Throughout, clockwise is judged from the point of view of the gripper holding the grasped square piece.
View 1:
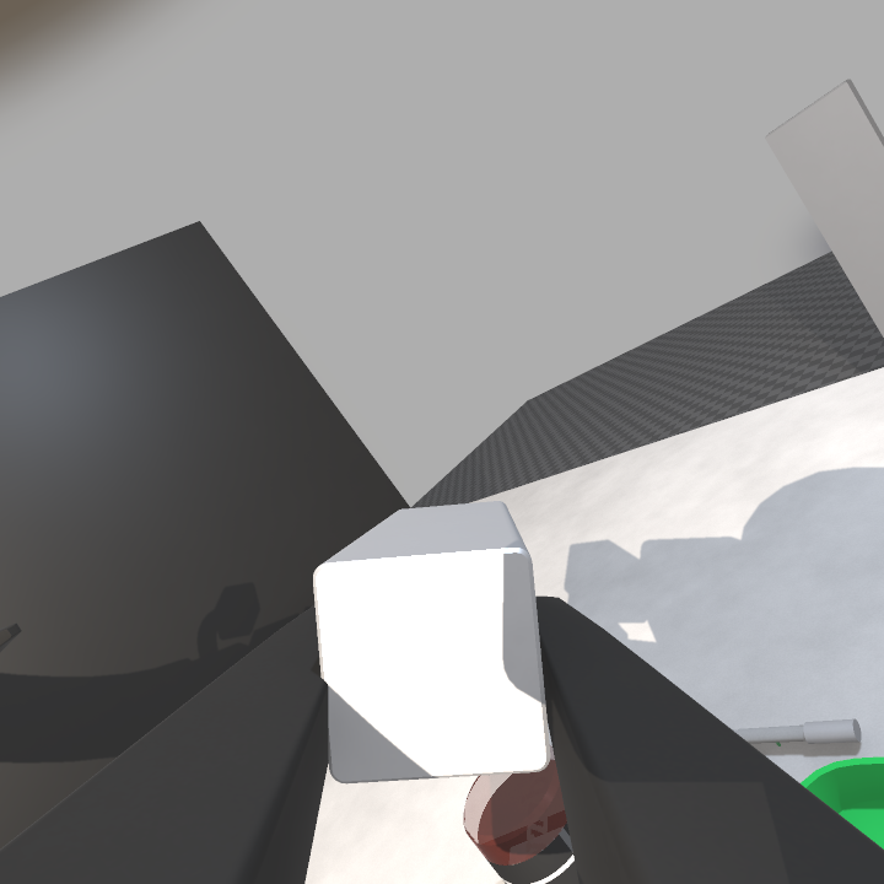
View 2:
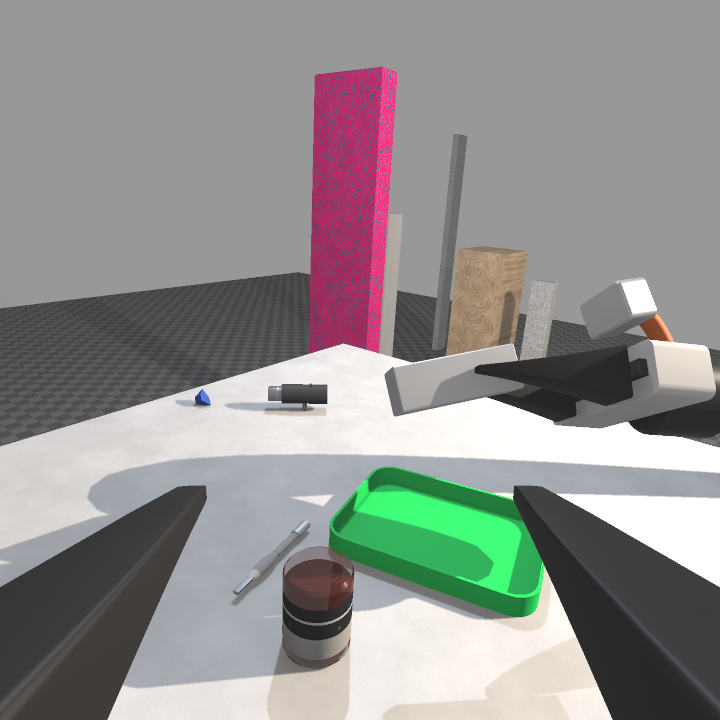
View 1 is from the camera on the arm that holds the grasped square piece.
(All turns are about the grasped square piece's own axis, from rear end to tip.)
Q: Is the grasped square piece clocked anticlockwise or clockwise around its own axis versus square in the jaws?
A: anticlockwise

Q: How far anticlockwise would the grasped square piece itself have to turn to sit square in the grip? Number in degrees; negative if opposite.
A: -5
